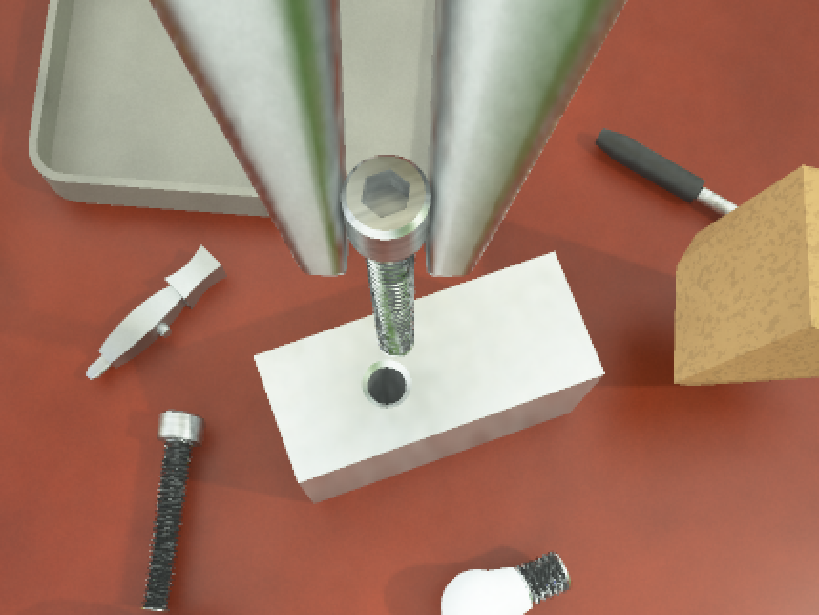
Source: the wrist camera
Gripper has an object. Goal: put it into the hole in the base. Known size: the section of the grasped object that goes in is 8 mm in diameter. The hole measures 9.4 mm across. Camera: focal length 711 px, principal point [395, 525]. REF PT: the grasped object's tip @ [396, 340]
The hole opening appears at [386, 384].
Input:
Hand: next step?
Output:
Shift the object 2.2 mm left and 2.6 mm toward the camera. Then slide it straight in.
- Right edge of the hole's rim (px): [406, 383]
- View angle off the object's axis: 21°
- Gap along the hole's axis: 21.3 mm
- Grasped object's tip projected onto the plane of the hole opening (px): [395, 373]
